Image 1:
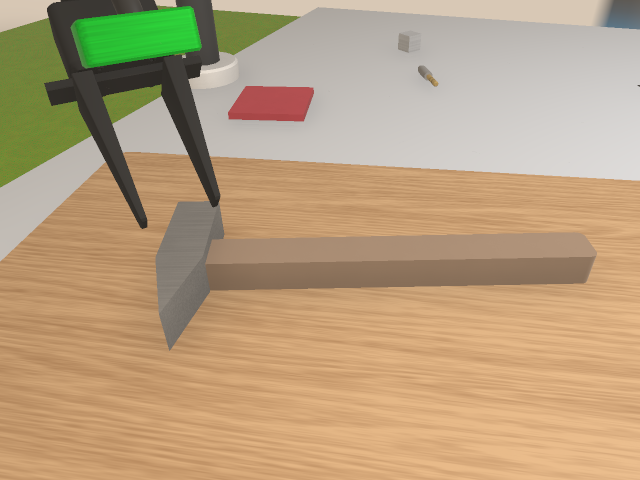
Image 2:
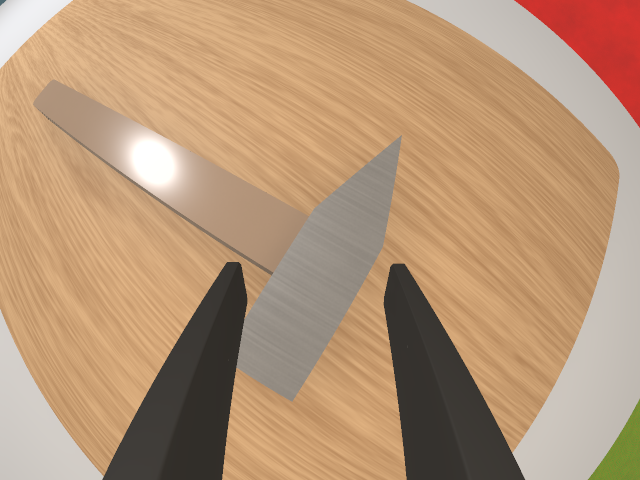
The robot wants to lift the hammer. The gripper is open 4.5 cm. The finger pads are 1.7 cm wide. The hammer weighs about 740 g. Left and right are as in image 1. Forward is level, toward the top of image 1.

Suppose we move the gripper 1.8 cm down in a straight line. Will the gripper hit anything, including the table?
Yes.
